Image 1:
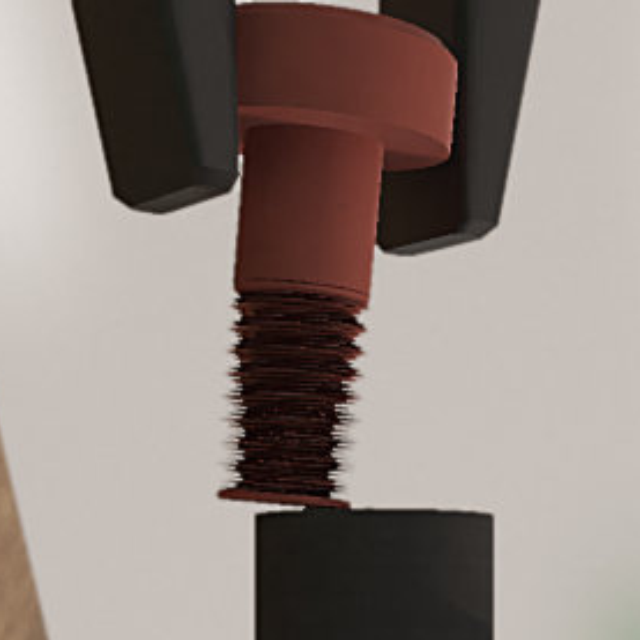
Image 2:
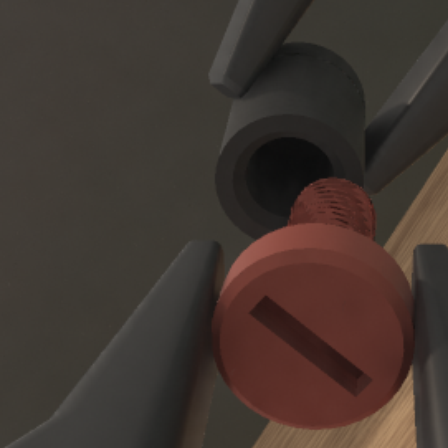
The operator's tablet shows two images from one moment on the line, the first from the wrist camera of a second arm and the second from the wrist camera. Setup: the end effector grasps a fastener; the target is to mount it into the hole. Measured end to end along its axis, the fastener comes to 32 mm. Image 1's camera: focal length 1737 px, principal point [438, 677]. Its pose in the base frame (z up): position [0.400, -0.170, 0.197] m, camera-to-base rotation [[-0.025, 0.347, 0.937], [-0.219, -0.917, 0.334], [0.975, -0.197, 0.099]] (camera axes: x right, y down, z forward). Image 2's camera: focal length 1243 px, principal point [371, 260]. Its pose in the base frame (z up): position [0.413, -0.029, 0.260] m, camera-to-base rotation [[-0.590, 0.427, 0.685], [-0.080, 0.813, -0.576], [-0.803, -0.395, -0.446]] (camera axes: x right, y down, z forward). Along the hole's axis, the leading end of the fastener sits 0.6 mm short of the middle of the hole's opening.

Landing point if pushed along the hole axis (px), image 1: [283, 514]
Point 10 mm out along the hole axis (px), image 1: [373, 373]
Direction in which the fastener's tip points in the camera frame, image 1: [-0.09, 0.99, 0.09]
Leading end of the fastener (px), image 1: [283, 505]
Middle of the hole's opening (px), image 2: [289, 183]
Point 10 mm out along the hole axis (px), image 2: [283, 224]
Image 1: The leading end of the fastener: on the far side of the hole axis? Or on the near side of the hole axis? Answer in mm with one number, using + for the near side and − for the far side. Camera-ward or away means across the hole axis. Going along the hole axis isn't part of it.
0.0
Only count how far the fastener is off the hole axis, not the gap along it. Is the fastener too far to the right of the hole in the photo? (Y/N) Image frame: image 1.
N
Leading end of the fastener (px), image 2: [334, 216]
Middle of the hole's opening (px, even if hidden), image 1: [374, 514]
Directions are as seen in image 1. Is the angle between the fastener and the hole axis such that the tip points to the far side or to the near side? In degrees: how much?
Far side, 3 degrees
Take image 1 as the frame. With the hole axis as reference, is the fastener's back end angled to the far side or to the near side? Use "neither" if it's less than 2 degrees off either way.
Near side
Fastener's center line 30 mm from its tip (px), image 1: [319, 72]
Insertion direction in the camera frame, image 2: [0.00, -0.49, 0.87]
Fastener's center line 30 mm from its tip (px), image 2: [313, 335]
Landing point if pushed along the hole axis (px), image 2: [334, 213]
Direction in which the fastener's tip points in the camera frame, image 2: [0.04, -0.41, 0.91]
